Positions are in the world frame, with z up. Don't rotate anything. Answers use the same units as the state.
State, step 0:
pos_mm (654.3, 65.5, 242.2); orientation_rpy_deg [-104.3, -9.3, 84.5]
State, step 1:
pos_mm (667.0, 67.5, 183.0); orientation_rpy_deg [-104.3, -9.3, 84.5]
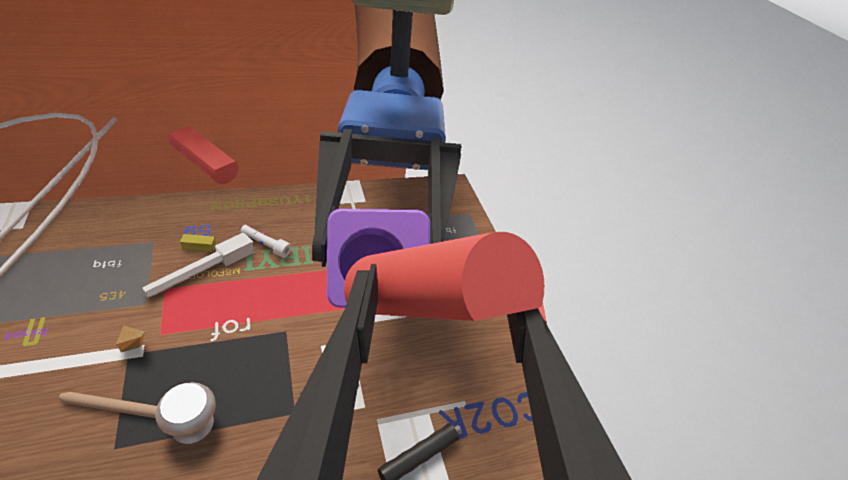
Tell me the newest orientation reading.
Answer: [-104.3, -9.3, 84.5]
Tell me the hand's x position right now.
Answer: 667.0
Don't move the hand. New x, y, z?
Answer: (667.0, 67.5, 183.0)
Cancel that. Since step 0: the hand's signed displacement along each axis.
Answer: (12.7, 2.0, -59.2)
